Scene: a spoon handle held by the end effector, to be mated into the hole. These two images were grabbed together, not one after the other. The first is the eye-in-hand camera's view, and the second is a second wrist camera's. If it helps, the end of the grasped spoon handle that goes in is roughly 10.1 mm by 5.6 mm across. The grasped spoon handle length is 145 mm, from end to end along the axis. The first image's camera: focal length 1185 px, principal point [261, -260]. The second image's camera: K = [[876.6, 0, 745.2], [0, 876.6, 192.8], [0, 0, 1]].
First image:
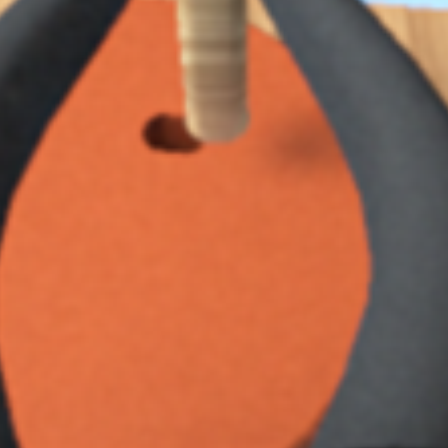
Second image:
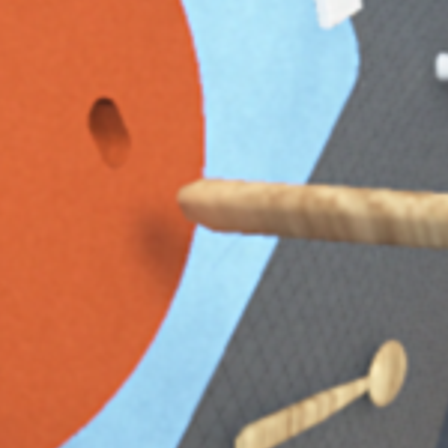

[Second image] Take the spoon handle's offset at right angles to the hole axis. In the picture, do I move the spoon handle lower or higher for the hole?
Move it higher in the picture.

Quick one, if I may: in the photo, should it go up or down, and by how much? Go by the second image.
Up, 11 mm

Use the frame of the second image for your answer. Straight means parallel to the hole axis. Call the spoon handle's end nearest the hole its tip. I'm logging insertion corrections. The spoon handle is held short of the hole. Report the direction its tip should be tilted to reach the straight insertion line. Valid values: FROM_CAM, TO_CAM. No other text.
TO_CAM

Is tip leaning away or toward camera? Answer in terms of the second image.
away

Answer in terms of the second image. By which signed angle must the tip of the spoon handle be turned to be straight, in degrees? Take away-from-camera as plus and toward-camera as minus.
-2.0°

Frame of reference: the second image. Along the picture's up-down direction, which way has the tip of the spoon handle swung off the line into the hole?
Upward

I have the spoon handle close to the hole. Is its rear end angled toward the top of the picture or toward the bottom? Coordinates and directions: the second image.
Bottom

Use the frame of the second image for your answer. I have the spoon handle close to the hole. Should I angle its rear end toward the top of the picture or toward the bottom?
Top
